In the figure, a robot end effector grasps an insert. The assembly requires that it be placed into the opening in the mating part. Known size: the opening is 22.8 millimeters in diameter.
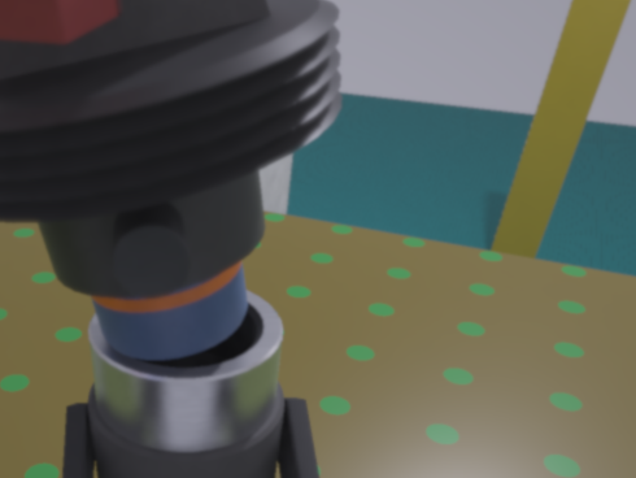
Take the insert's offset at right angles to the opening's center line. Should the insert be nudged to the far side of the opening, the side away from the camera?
Yes

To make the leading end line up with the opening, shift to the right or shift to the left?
right

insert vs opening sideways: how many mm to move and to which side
2 mm, right

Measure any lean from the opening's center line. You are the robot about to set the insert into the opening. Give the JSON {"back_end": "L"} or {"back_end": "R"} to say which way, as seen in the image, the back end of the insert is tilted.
{"back_end": "L"}

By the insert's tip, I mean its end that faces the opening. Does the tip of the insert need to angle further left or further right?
Further left

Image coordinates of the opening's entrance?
(185, 323)

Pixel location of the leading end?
(175, 319)

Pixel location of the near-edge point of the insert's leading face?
(175, 358)

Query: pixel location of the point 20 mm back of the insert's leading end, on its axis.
(146, 189)

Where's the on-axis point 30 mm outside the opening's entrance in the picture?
(184, 118)

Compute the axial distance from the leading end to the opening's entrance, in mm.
2

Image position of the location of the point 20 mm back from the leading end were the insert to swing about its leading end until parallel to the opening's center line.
(172, 186)

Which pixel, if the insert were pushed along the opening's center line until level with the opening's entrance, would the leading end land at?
(175, 332)
